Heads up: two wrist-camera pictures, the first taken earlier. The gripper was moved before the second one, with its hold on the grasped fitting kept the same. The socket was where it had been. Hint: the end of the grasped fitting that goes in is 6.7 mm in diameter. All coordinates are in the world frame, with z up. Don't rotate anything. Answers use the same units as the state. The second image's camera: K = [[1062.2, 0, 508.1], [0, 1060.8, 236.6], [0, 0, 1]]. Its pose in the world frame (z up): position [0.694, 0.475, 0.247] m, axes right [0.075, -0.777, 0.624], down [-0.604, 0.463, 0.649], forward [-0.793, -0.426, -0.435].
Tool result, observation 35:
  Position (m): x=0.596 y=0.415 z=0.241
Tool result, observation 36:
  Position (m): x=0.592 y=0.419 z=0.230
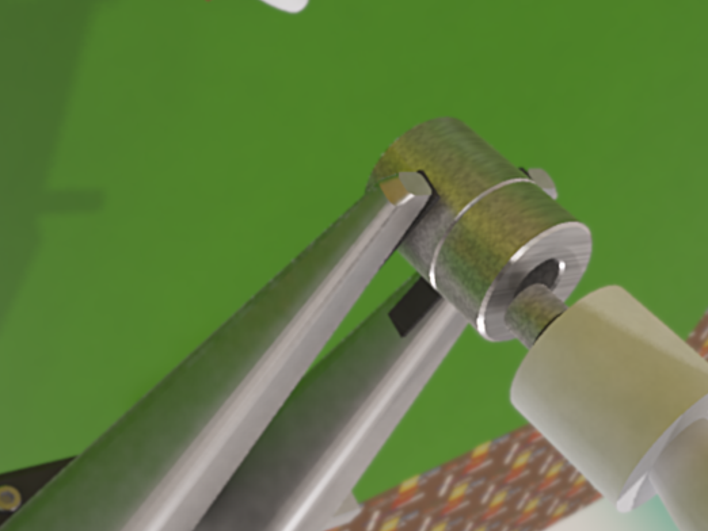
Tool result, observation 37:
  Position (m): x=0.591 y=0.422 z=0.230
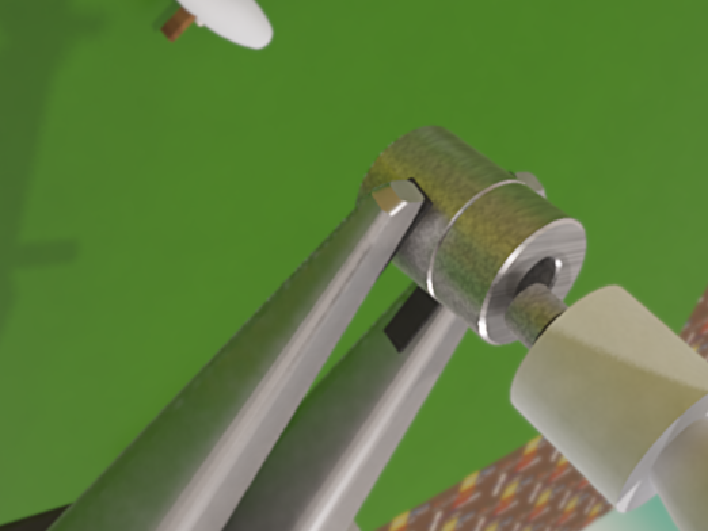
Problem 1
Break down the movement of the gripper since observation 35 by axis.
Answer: x=-0.005 y=0.007 z=-0.011
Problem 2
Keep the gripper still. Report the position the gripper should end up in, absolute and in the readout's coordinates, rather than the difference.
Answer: x=0.591 y=0.422 z=0.230
